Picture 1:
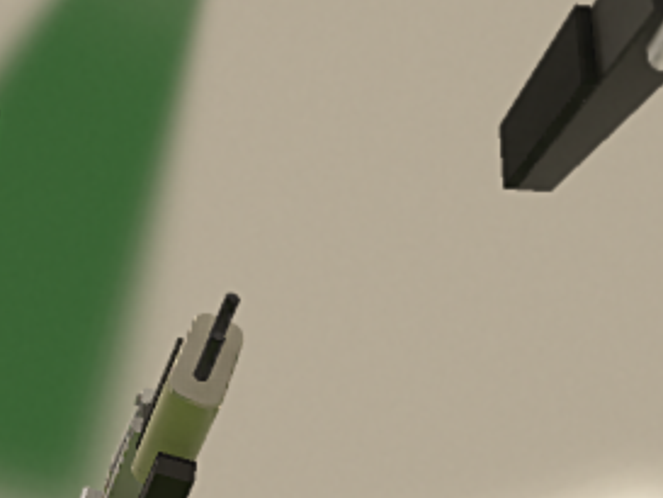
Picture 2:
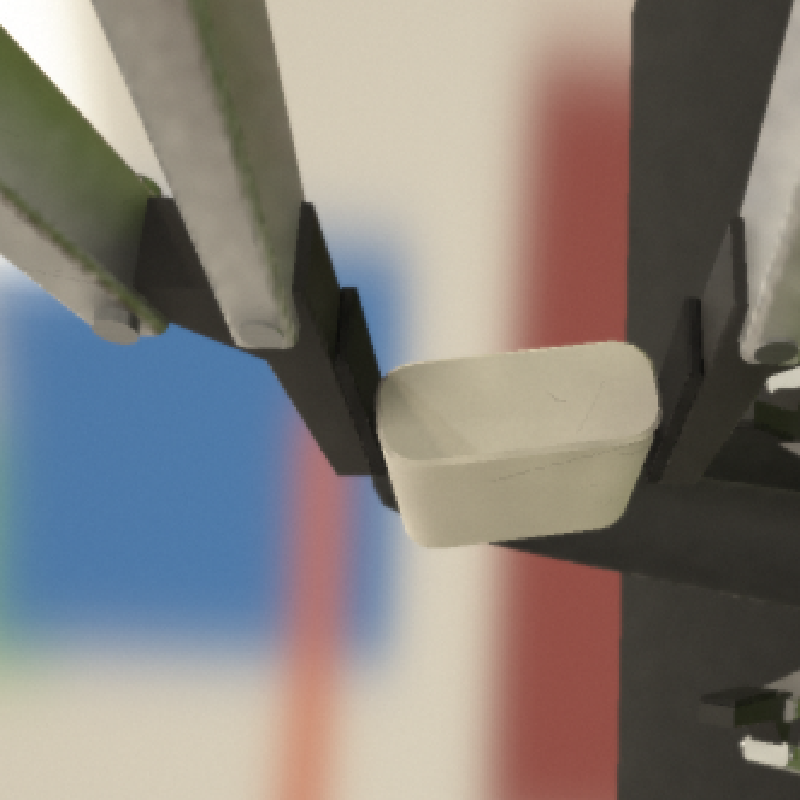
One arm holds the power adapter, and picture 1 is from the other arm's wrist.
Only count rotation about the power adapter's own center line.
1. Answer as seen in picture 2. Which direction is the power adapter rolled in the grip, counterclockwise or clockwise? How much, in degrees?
9 deg counterclockwise
